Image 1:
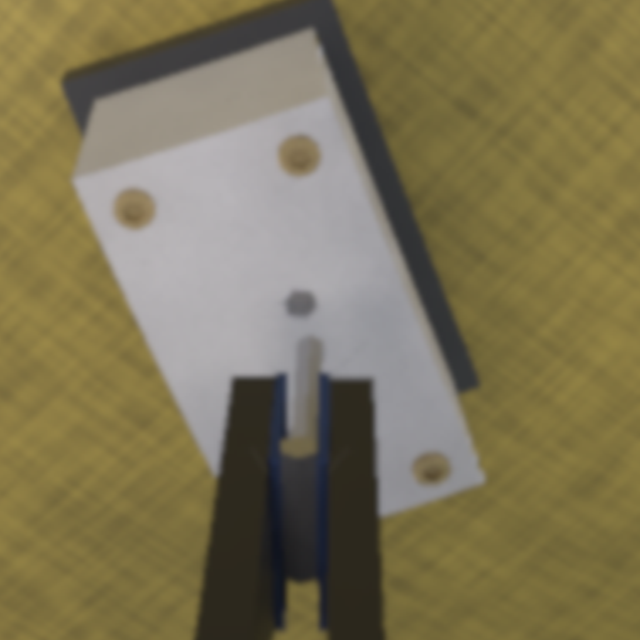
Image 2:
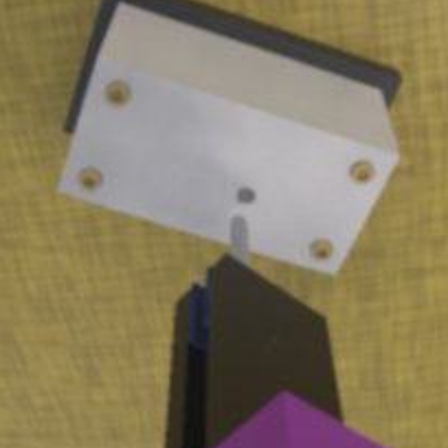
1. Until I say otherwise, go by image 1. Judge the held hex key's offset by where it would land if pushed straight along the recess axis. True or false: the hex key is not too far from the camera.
False
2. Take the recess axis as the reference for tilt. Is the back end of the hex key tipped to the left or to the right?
left
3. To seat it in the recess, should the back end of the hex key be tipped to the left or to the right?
right
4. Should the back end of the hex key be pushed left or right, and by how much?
Right, 5°
